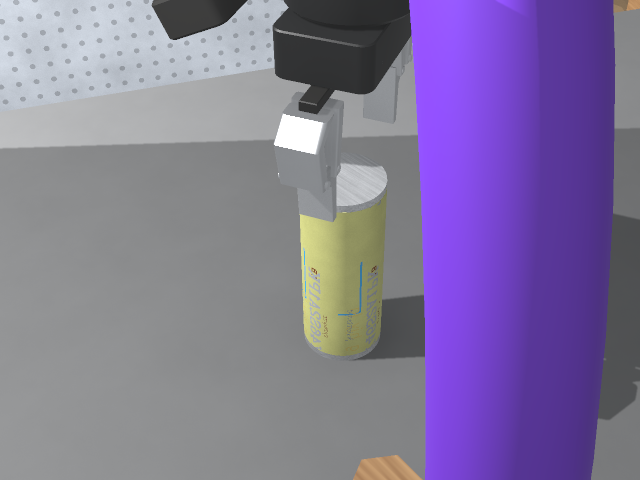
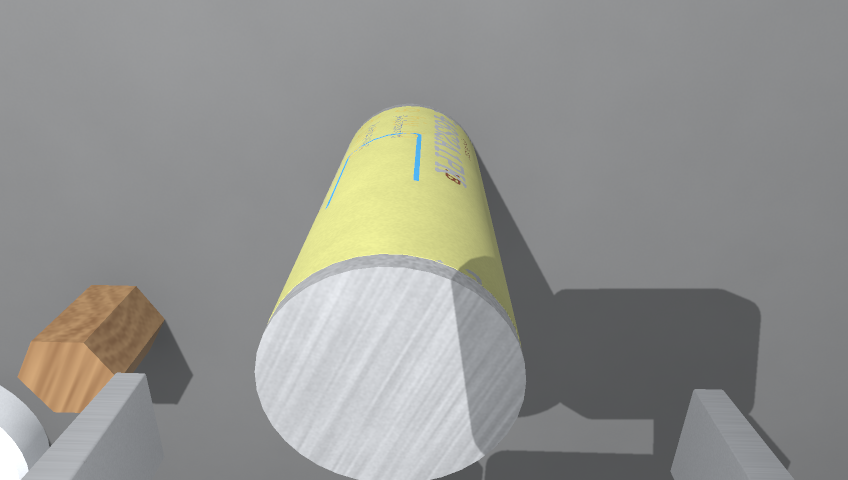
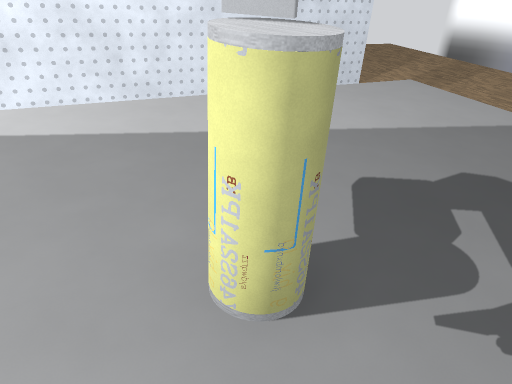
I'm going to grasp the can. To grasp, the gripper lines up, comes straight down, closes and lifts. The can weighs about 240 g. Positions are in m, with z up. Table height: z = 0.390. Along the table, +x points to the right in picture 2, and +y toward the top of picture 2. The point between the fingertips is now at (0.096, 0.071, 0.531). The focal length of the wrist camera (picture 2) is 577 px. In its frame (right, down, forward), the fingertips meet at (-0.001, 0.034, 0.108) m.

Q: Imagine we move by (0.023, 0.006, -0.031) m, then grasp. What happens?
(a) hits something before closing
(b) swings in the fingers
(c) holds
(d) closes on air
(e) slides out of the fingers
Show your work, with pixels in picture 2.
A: Open fingertips: (308, 302) and (735, 314)
Their height above the table: 0.111 m
Way in: a finger hits the can at (281, 320).
Answer: a

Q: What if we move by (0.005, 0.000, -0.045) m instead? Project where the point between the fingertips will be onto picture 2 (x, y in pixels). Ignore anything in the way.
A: (441, 299)

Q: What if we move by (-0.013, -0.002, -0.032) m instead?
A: (366, 334)

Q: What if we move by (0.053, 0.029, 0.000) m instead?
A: (743, 294)

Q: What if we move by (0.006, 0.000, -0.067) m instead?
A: (442, 259)

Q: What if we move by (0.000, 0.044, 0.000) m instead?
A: (417, 206)
